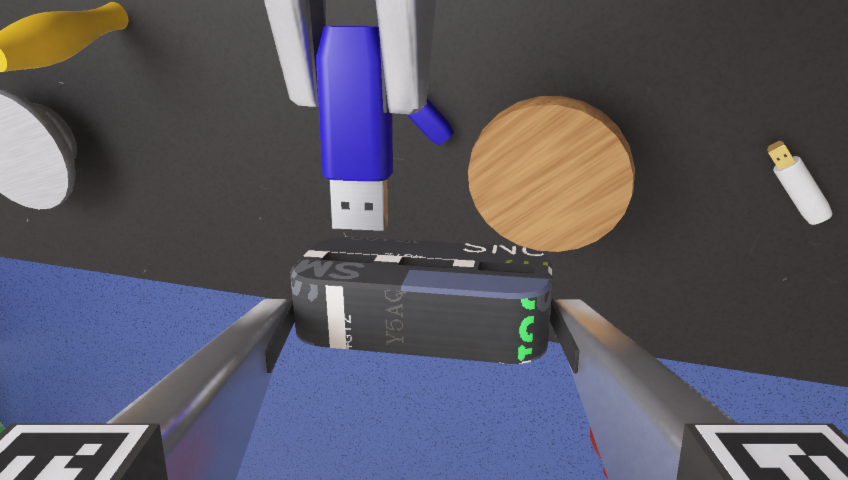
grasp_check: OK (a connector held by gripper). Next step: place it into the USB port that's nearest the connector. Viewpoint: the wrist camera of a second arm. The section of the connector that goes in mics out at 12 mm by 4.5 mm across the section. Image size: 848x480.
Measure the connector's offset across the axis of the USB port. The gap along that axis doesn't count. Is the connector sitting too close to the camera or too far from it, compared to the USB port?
Too close
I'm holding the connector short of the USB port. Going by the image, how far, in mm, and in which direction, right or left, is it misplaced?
2.8 mm, right
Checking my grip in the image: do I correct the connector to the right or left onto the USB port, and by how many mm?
Left, 2.8 mm
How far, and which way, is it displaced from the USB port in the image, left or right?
2.8 mm right
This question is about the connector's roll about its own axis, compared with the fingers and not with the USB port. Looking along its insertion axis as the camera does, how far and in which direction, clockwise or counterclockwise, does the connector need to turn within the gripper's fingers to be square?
It needs to turn 16° clockwise in the fingers.
